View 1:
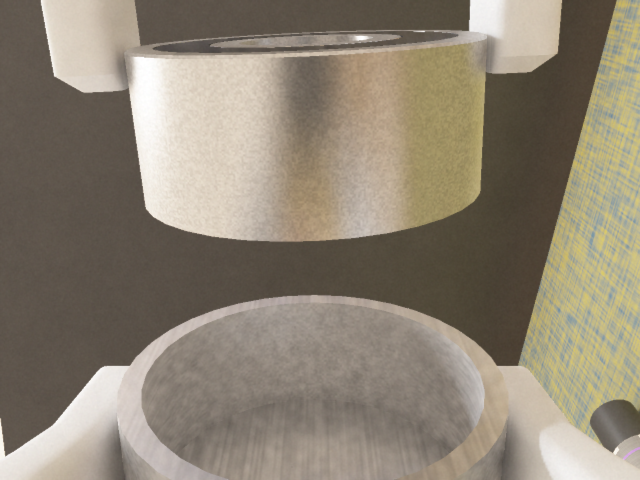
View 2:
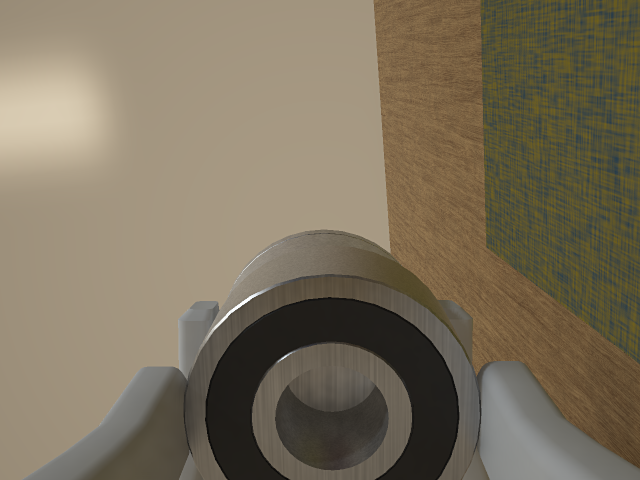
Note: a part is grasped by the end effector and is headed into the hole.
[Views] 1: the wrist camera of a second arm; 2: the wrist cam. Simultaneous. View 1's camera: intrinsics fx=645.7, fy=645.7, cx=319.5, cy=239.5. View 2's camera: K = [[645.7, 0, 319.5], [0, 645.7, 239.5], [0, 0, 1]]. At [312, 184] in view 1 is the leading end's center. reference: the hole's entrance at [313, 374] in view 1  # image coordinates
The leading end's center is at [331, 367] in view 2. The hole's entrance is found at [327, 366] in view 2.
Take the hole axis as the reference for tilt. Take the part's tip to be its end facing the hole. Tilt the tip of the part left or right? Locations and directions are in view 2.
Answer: Left

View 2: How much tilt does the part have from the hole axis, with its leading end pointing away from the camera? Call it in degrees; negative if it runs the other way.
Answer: -0.2

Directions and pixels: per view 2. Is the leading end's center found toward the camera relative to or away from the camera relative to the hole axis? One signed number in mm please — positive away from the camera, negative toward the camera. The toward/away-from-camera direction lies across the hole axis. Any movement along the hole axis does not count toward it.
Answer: -9.0

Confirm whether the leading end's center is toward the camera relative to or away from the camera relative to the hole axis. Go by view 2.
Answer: Toward
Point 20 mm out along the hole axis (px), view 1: [312, 222]
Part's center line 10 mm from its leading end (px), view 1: [308, 104]
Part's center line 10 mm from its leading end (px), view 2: [331, 394]
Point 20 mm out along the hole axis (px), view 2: [331, 412]
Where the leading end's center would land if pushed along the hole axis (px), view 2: [326, 323]
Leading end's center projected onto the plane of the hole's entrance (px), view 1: [313, 339]

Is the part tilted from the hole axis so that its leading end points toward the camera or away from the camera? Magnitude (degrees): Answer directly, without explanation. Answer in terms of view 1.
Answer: 0.4° away

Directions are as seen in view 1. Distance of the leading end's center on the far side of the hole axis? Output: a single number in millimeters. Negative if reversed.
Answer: 9.0

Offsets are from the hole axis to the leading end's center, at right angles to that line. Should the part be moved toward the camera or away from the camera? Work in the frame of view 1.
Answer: toward the camera
